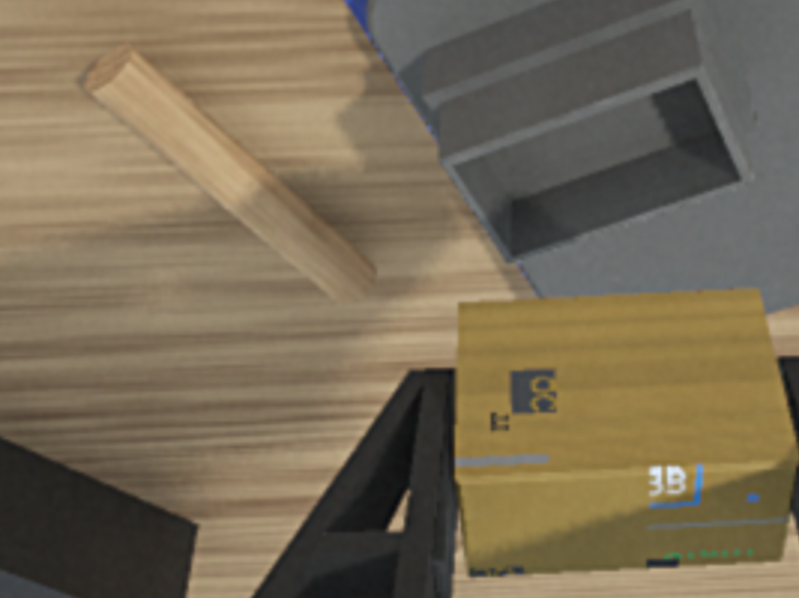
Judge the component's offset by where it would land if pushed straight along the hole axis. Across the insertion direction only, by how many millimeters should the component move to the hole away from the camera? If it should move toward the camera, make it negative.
+2 mm
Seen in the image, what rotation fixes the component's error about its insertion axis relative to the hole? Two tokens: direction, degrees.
anticlockwise 22.6
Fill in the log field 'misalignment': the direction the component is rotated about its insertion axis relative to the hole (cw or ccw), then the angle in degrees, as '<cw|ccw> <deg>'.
cw 22.6
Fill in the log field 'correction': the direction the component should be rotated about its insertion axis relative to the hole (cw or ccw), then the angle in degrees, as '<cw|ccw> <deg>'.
ccw 22.6
